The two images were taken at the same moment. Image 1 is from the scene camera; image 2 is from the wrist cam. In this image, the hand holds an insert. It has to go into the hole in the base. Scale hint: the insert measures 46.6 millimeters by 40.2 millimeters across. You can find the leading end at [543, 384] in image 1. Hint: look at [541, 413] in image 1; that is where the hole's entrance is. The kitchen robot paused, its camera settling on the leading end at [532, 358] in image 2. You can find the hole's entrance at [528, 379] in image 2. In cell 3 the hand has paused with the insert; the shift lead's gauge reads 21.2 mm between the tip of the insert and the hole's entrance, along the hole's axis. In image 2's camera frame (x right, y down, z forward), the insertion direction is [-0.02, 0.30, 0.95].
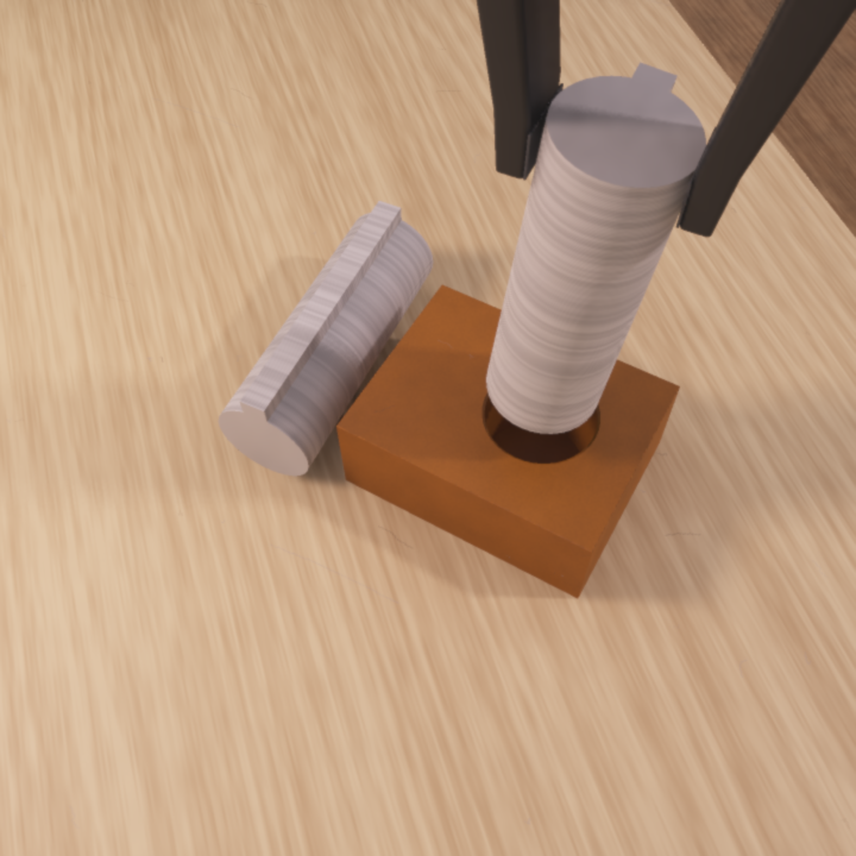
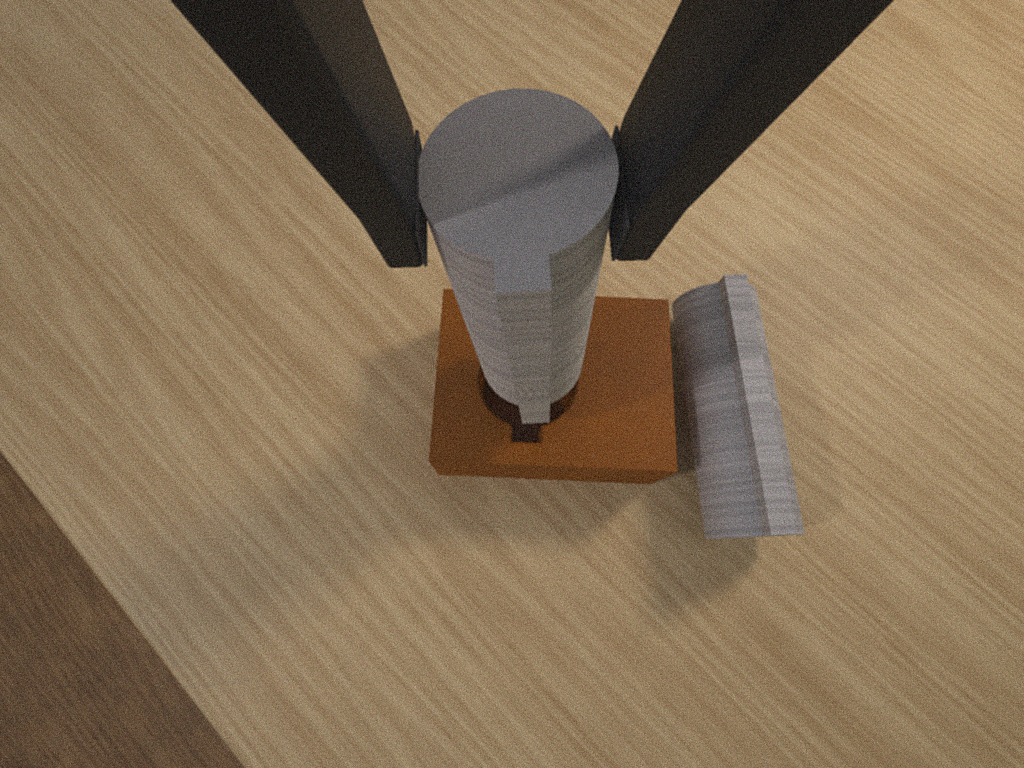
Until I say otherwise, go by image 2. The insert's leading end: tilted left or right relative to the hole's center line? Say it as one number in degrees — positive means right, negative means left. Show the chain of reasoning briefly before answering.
Leading end at [532, 358]
50 mm back along its center line: [527, 305]
If it were straight, that would be at [542, 302]
The difference has a component of 14.0 px left
At about 3.21 px/mm, that's 14.0 / 3.21 = 4.4 mm
Its tail end leans asin(4.4 / 50) = 5° that way, so its leading end points right
=> +5
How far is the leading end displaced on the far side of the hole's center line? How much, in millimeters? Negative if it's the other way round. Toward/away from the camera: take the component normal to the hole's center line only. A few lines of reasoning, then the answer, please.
Image 2: leading end at [532, 358], hole at [528, 379]
Image 1: leading end at [543, 384], hole at [541, 413]
Let g be the gap along the axis, d the offset away from image 2's camera, and s the offset to the right in image 2
s ≈ -0.1 mm
In image 2 it looks 8.8 mm out along the axis: 0.31 g + 0.95 d = 8.8
In image 1 it looks 10.2 mm out along the axis: 0.56 g - 0.74 d + 0.38 s = 10.2
Solving: g = 21.3 mm, d = 2.3 mm
=> +2.3
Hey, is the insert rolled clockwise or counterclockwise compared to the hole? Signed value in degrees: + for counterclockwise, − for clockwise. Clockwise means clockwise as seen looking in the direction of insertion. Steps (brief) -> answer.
Across its leading end, its midline runs from [482, 361] to [582, 354]
Matched to the hole, that would run from [482, 357] to [582, 358]
So it's rolled about 5° counterclockwise
=> +5
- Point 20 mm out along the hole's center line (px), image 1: [546, 382]
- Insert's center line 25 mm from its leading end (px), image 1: [556, 342]
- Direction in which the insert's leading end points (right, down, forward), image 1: [-0.08, 0.52, 0.85]
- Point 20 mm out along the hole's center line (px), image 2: [531, 364]
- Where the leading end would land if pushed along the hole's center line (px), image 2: [528, 374]
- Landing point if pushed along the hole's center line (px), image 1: [537, 417]
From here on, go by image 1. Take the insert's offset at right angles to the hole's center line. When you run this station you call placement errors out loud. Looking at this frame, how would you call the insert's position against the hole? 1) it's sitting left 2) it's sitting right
1
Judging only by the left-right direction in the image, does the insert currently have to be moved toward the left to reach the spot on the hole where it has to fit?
No
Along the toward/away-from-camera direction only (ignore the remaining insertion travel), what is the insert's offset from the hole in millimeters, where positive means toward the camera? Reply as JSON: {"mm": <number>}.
{"mm": 2.0}
